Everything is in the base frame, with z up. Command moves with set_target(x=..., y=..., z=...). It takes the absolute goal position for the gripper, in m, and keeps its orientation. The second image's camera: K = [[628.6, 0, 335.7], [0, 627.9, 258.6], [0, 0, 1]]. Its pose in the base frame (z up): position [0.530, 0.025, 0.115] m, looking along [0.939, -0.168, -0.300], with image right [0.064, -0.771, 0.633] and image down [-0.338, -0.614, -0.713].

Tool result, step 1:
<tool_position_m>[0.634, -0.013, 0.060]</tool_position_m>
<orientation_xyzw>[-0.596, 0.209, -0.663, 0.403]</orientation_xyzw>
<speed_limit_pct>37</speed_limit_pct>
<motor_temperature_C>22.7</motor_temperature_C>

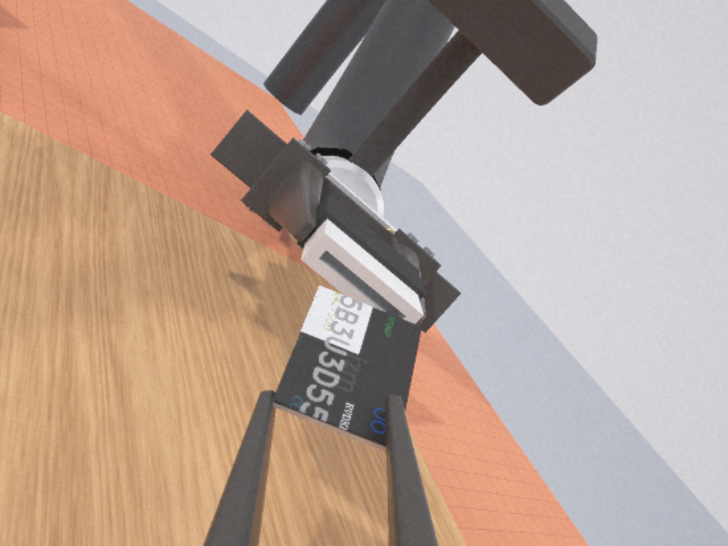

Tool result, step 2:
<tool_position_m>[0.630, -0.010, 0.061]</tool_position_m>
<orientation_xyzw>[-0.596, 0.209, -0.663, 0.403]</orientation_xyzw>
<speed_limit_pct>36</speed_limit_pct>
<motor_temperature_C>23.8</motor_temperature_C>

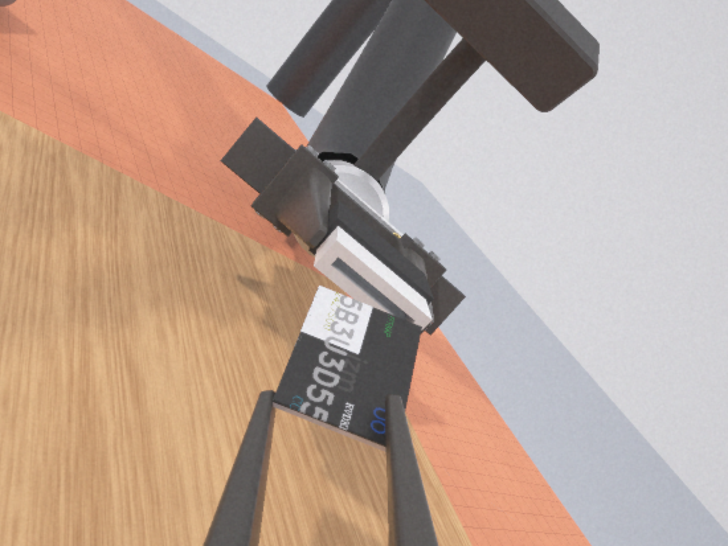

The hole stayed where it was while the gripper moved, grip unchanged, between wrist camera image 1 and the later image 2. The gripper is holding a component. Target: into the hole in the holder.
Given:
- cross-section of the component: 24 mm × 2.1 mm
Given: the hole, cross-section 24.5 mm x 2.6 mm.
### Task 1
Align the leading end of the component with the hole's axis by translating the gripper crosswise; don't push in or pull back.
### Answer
set_target(x=0.630, y=-0.012, z=0.061)

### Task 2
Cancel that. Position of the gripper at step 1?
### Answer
[0.634, -0.013, 0.060]
